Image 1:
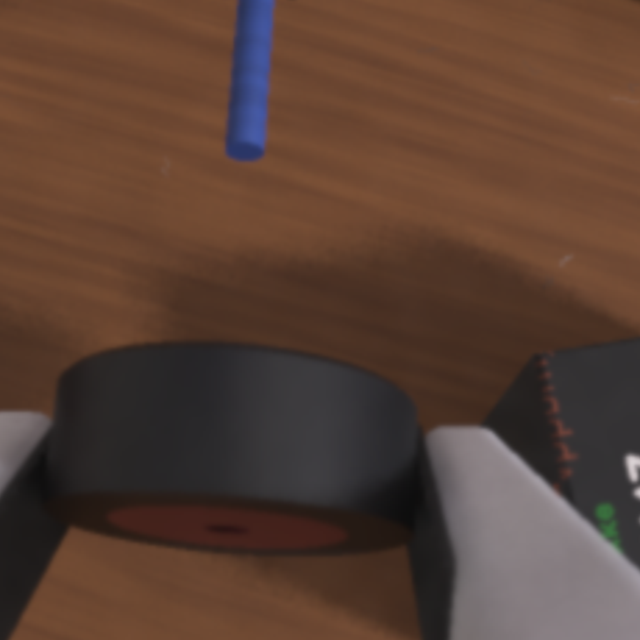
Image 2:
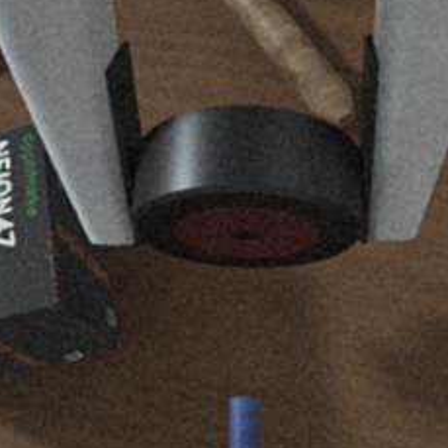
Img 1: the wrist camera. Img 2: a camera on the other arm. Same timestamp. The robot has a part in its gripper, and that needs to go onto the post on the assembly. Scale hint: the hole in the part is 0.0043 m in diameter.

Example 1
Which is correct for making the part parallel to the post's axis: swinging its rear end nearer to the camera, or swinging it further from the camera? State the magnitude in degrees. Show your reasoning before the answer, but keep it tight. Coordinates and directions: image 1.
Leading end at [237, 399]
10 mm back along its center line: [229, 503]
If it were straight, that would be at [231, 503]
The difference has a component of 0.0 px further from the camera
At about 1.97 px/mm, that's 0.0 / 1.97 = 0.0 mm
Its rear end leans asin(0.0 / 10) = 0° that way
=> 0°
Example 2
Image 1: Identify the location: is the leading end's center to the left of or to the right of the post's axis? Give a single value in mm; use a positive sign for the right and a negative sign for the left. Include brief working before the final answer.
Leading end at [237, 399], post at [244, 151]
Gap along the axis ≈ 24.7 mm
Pushed straight on, it lands at [250, 168]
Its miss has a component of 7.3 px to the right
Scale that way ≈ 9.81 px/mm
Offset = 7.3 / 9.81 = 0.7 mm
=> +0.7
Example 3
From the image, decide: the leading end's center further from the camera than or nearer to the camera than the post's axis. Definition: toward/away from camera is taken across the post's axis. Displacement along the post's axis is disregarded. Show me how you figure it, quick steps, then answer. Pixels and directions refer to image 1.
Image 1: leading end at [237, 399], post at [244, 151]
Image 2: leading end at [246, 235], post at [244, 399]
Let g be the gap along the axis, d the offset away from image 1's camera, and s the offset to the right in image 1
s ≈ 0.7 mm
In image 1 it looks 23.1 mm out along the axis: 0.87 g + 0.5 d = 23.1
In image 2 it looks 24.0 mm out along the axis: 0.99 g - 0.12 d - 0.02 s = 24.0
Solving: g = 24.7 mm, d = 3.3 mm
=> further
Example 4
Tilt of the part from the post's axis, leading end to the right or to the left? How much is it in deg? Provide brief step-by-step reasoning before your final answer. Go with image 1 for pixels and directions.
Leading end at [237, 399]
10 mm back along its center line: [229, 503]
If it were straight, that would be at [231, 503]
The difference has a component of 2.8 px to the left
At about 10.93 px/mm, that's 2.8 / 10.93 = 0.3 mm
Its rear end leans asin(0.3 / 10) = 2° that way, so its leading end points to the right
=> 2° right
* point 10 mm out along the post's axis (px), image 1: [238, 242]
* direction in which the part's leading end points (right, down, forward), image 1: [0.05, -0.92, 0.39]
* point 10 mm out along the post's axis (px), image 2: [245, 327]
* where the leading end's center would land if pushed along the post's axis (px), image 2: [243, 402]
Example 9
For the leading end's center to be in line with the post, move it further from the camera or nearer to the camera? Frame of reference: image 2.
nearer
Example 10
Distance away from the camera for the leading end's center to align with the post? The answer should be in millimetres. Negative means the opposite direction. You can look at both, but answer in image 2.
-3.5
